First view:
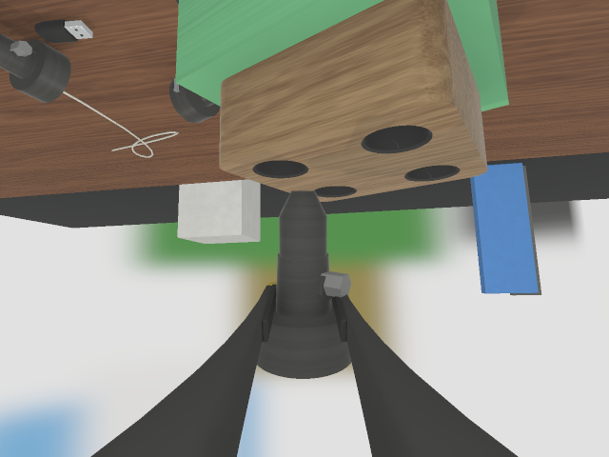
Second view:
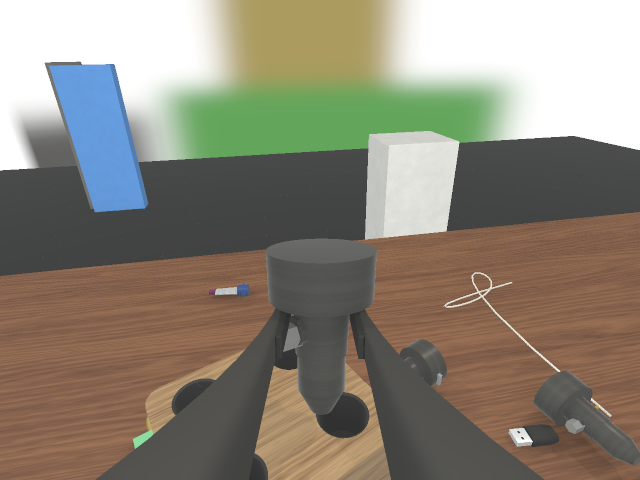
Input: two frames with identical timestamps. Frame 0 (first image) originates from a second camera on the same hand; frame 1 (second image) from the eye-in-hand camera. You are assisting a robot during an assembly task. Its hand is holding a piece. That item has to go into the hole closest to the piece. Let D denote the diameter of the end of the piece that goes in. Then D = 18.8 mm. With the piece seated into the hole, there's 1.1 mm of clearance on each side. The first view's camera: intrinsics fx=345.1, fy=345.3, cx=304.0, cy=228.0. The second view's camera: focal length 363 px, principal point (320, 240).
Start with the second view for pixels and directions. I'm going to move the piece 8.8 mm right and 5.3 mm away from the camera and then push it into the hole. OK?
Not yet. Swing the piece's rear end 15° towards the camera, pivoting on its tip. Then make that move, and slide it straight in.
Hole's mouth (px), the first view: (280, 170)
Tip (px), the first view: (302, 190)
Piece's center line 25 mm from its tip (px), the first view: (303, 254)
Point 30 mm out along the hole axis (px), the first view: (281, 243)
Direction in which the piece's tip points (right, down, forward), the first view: [0.00, -0.99, -0.10]
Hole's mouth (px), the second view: (342, 413)
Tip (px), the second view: (321, 407)
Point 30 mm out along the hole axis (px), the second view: (343, 361)
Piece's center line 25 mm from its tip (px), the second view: (321, 350)
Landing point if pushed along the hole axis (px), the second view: (321, 424)
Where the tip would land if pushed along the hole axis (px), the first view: (302, 165)
